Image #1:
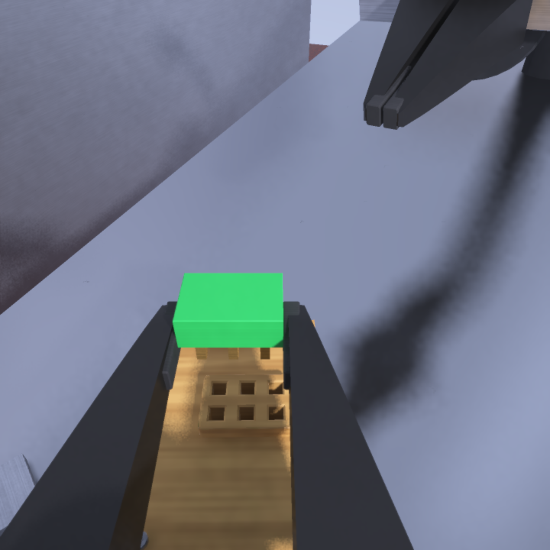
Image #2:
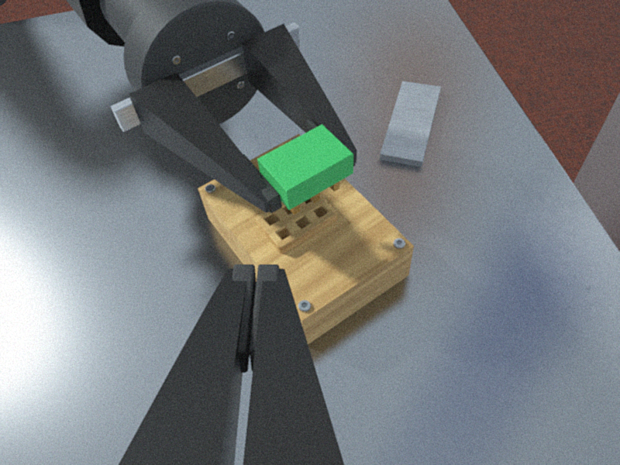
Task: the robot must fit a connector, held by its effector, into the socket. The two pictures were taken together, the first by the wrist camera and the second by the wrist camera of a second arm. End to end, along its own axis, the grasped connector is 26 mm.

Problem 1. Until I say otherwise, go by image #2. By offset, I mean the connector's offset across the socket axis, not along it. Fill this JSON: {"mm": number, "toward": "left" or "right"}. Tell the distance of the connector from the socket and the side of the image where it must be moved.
{"mm": 7.8, "toward": "left"}
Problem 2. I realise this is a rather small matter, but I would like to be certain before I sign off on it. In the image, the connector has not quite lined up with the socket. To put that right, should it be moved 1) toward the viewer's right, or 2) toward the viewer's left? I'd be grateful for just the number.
2
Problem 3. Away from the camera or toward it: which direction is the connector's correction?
Away from the camera.
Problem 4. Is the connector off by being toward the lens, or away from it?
Toward the lens, 5.6 mm.
